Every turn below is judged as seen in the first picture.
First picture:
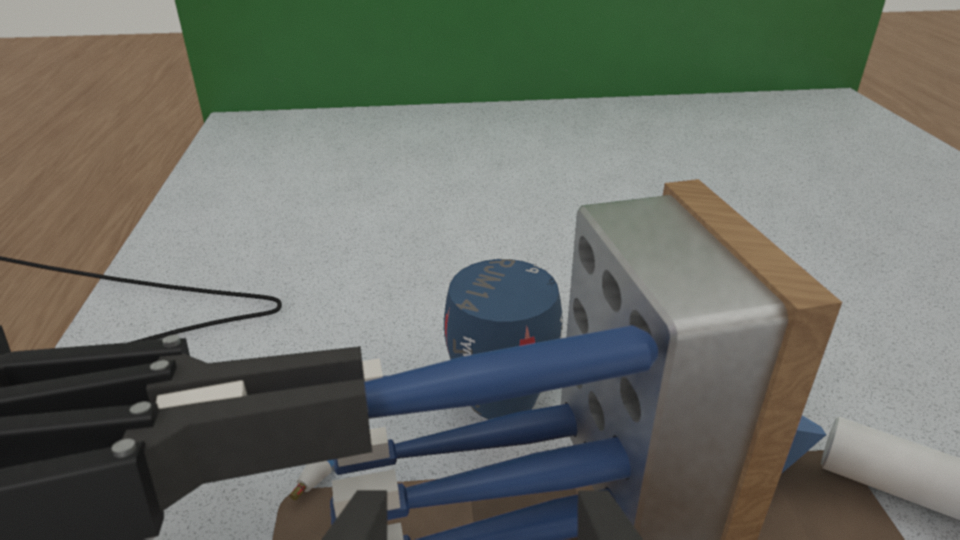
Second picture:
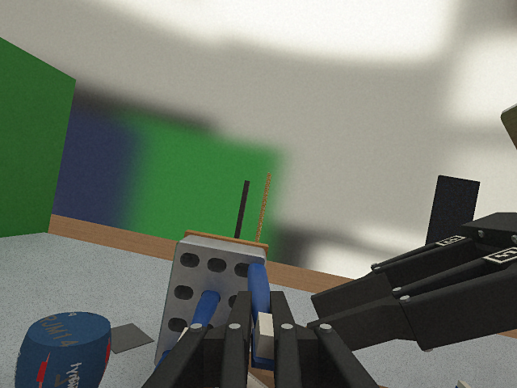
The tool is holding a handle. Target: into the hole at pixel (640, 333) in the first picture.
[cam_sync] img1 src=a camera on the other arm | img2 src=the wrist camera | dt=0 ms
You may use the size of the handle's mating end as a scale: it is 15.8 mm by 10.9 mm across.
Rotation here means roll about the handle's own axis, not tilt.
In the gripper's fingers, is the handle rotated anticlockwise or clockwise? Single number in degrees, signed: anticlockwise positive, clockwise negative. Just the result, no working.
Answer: -11

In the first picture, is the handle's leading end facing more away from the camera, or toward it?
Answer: Away

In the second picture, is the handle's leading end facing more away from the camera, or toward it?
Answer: Away
